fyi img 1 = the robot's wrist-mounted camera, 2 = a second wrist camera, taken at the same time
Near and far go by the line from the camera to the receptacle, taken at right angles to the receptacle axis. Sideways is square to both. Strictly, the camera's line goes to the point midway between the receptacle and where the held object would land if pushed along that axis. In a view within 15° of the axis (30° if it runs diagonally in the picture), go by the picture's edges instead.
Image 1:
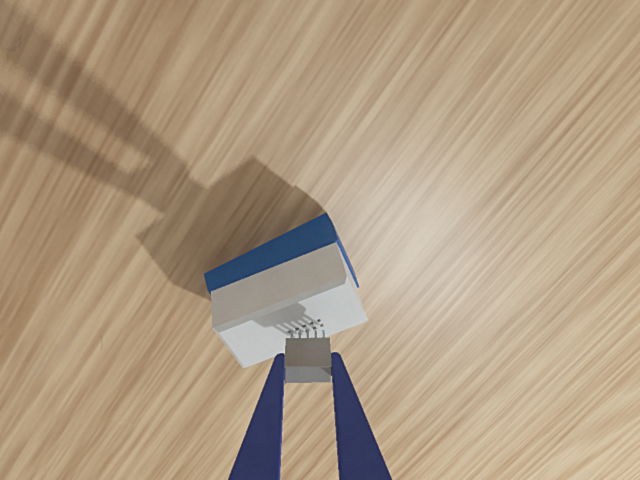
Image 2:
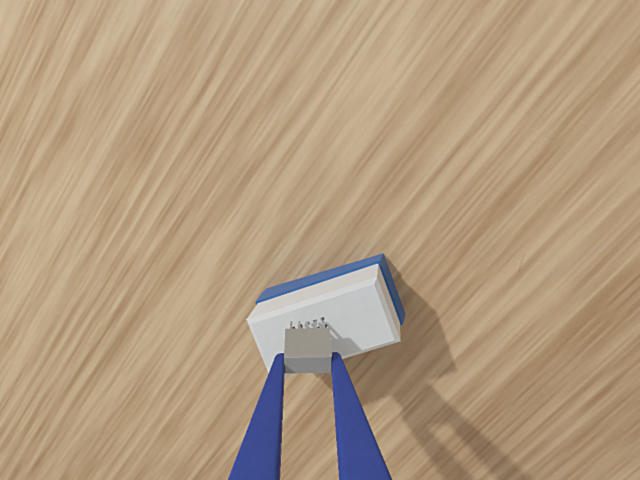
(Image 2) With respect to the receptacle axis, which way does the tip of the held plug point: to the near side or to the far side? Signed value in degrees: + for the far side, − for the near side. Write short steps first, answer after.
Tip at (307, 325)
20 mm back along its center line: (308, 364)
If it were straight, that would be at (297, 350)
The difference has a component of 10.5 px to the far side
At about 3.22 px/mm, that's 10.5 / 3.22 = 3.3 mm
Its back end leans asin(3.3 / 20) = 9° that way, so its tip points to the near side
Answer: -9
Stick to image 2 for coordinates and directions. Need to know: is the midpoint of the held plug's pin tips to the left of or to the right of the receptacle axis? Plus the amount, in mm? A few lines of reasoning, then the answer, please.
Tip at (307, 325), receptacle at (309, 327)
Gap along the axis ≈ 1.3 mm
Pushed straight in, it lands at (308, 323)
Its miss has a component of 2.8 px left
Scale that way ≈ 3.11 px/mm
Offset = 2.8 / 3.11 = 0.9 mm
Answer: Left, 0.9 mm
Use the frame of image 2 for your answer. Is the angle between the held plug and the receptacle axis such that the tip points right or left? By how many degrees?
Left, 12 deg
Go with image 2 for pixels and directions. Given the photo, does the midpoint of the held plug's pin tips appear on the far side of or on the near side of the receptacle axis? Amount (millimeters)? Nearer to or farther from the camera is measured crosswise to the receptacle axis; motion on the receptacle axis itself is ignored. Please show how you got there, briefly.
Image 2: tip at (307, 325), receptacle at (309, 327)
Image 1: tip at (307, 334), receptacle at (305, 328)
Let g be the gap along the axis, d the offset away from image 2's camera, and s the offset to the right in image 2
s ≈ -0.9 mm
In image 2 it looks -0.5 mm out along the axis: 0.38 g + 0.92 d + 0.01 s = -0.5
In image 1 it looks 1.9 mm out along the axis: 0.74 g - 0.59 d - 0.32 s = 1.9
Solving: g = 1.3 mm, d = -1.1 mm
Answer: Near side, 1.1 mm
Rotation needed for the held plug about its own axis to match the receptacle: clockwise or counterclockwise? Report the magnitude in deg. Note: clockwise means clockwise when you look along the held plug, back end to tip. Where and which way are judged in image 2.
Counterclockwise, 21 deg
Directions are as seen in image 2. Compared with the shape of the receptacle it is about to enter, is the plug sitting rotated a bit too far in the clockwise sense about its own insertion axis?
Yes
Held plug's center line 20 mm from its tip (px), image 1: (308, 374)
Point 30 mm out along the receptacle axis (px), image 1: (321, 406)
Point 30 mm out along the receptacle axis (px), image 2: (294, 367)
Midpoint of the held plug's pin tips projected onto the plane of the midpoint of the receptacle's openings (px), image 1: (307, 331)
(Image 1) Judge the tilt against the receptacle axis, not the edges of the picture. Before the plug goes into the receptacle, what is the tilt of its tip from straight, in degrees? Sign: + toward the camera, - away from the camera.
-14°
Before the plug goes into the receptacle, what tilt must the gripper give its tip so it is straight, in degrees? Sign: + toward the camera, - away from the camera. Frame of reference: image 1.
+14°
